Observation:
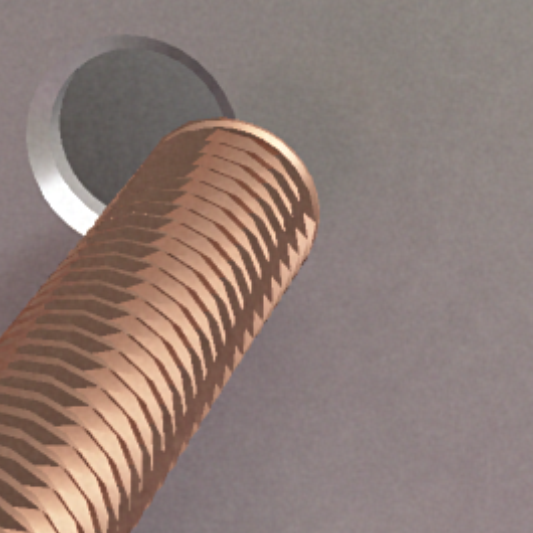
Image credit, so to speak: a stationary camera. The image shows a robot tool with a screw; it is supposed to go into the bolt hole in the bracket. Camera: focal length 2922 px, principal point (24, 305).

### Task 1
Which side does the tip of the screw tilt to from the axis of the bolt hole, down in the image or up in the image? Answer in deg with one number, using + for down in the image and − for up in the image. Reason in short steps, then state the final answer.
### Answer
Tip at (231, 202)
50 mm back along its center line: (73, 418)
If it were straight, that would be at (80, 362)
The difference has a component of 58.3 px down in the image
At about 10.48 px/mm, that's 58.3 / 10.48 = 5.6 mm
Its back end leans asin(5.6 / 50) = 6° that way, so its tip points up in the image
Answer: -6

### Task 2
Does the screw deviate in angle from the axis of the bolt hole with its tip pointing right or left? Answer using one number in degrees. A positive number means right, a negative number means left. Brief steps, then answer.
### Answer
Tip at (231, 202)
50 mm back along its center line: (73, 418)
If it were straight, that would be at (80, 362)
The difference has a component of 7.5 px left
At about 10.75 px/mm, that's 7.5 / 10.75 = 0.7 mm
Its back end leans asin(0.7 / 50) = 1° that way, so its tip points right
Answer: +1

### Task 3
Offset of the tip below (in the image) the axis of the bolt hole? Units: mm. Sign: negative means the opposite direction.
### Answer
+1.6

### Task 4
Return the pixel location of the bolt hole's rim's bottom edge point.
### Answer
(131, 233)

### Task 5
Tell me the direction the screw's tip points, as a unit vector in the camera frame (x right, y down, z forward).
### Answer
[0.34, -0.42, 0.84]

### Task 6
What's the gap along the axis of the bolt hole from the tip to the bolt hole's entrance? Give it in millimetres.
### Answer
11.9 mm

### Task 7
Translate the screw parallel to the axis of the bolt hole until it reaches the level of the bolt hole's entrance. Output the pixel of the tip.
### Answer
(261, 171)
